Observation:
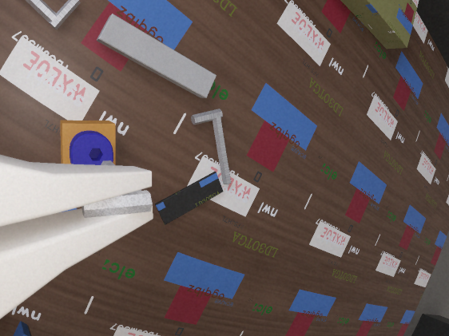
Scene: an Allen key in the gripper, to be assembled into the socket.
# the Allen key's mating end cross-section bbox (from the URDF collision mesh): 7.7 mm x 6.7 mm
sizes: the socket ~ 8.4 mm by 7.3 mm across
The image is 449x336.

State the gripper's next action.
It's lined up and straight, so guide it straight in.
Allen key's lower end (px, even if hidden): (106, 167)
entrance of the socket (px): (96, 154)
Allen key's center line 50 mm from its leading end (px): (133, 196)
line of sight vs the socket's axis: 13.9 deg
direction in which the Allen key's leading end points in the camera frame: [-0.64, -0.06, 0.77]
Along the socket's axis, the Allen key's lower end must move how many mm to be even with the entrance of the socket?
Can't tell exactly when looking along the axis: roughly 23 to 45 mm. A side view would settle it.
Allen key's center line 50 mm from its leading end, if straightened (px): (133, 196)
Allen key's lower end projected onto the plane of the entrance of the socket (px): (95, 154)
